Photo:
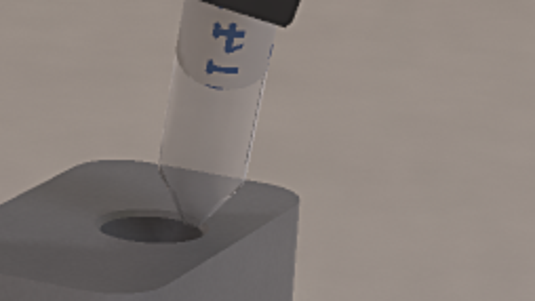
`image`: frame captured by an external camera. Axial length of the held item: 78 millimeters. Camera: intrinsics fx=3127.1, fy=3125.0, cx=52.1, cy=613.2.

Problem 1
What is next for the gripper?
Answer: Swing the held item's back end 4° to the left and 33° further from the camera, pivoting on its bottom. Shift the held item 6.6 mm to the left and 1.4 mm nearer to the camera. Then guide it straight in.
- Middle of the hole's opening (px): (151, 225)
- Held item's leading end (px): (192, 218)
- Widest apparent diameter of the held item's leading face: 22 px
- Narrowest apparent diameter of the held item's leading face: 17 px
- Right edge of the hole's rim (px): (203, 228)
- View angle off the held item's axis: 41°
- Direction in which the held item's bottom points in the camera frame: [-0.08, 0.54, 0.84]
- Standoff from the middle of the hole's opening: 1.1 mm
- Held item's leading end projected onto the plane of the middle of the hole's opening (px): (192, 225)
